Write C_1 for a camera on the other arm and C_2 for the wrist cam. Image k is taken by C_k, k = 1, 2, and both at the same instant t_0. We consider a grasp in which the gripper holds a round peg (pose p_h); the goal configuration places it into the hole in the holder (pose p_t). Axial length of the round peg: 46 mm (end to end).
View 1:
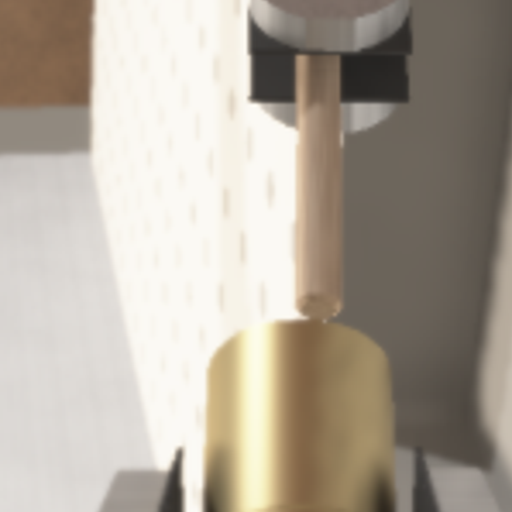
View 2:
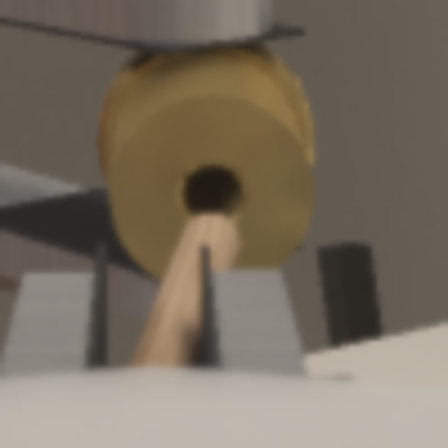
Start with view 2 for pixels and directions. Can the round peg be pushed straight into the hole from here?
Not yet. Tilt the round peg's tail end 7° to the right, pivoting on its leading end. Shift the round peg 2 mm toward the top of the picture. Then slide it straight in.
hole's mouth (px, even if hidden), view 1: (298, 376)
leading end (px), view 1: (317, 310)
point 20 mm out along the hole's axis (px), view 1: (298, 205)
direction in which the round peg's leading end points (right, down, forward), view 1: [-0.01, 0.89, -0.46]
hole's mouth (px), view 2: (212, 195)
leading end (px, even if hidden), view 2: (211, 239)
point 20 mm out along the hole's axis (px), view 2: (220, 264)
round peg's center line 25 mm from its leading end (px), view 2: (173, 345)
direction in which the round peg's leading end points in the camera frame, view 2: [0.12, -0.29, 0.95]
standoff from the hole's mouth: 7 mm
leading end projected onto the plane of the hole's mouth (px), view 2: (208, 216)
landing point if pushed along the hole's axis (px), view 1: (318, 374)

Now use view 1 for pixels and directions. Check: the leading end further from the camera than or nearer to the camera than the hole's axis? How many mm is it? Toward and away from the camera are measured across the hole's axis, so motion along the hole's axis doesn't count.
0 mm
